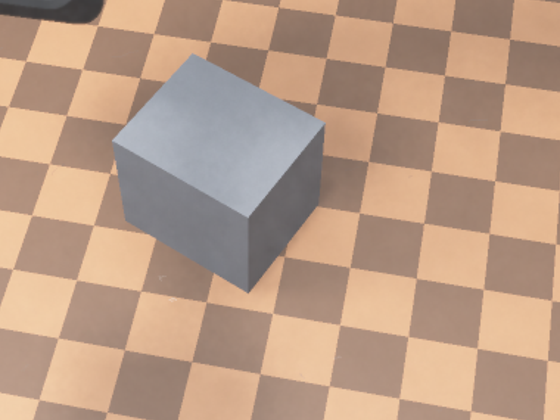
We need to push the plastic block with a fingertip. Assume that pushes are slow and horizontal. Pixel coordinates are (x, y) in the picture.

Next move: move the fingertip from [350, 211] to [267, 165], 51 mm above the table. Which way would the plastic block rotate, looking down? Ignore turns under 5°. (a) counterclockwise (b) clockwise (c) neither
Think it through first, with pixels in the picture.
In the picture, it goes mostly left.
The center of mass is at [220, 174]. Projected to the push's height, it's at [219, 139].
The push's line passes through the center of mass.
Pushing left, through the center of mass, slides it with almost no turn.
Answer: c
